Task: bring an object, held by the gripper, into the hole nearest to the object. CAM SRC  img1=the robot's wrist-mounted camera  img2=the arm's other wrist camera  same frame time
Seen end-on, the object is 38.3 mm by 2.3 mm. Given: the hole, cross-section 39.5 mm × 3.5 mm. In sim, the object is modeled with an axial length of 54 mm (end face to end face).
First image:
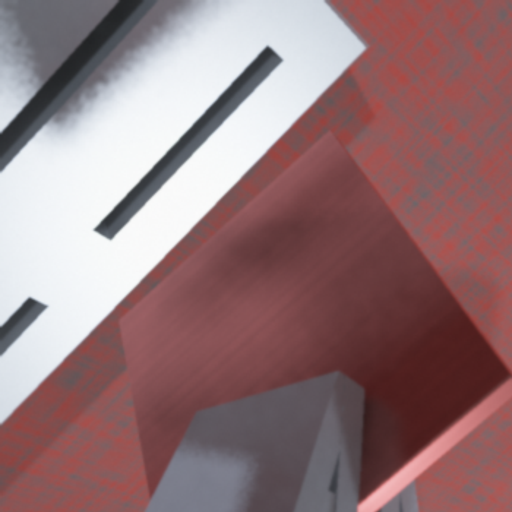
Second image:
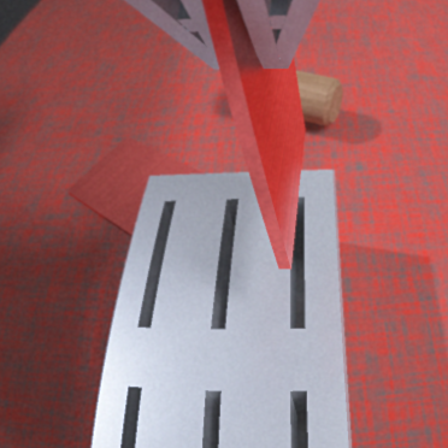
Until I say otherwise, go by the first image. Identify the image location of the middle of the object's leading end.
(228, 231)

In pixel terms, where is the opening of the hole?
(186, 146)

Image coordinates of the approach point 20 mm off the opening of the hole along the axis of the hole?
(218, 212)

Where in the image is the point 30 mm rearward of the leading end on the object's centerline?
(282, 362)

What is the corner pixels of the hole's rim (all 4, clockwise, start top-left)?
(267, 43), (284, 60), (110, 241), (91, 230)

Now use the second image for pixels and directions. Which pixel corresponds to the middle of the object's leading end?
(293, 192)

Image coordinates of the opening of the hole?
(297, 256)

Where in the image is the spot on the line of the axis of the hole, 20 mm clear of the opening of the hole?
(292, 204)

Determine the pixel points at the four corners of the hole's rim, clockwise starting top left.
(291, 197), (304, 196), (305, 328), (289, 328)

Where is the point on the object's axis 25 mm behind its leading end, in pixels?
(273, 94)

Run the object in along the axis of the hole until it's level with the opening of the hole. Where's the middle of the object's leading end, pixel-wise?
(299, 257)

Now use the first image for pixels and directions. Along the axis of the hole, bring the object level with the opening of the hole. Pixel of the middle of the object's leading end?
(188, 148)

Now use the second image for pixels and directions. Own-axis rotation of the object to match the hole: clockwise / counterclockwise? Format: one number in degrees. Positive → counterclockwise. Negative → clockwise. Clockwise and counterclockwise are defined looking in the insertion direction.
4

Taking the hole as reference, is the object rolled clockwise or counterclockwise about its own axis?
Clockwise

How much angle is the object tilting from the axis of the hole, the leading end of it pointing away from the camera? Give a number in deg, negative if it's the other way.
-1

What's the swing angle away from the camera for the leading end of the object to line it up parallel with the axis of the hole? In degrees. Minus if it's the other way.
1

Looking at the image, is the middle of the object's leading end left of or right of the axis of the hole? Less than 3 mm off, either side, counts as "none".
none

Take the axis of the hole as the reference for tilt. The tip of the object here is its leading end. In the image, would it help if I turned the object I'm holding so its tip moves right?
No

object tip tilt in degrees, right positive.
5

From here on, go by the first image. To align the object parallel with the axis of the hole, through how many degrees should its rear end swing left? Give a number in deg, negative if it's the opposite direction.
-2

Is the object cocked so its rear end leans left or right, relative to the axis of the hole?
Left
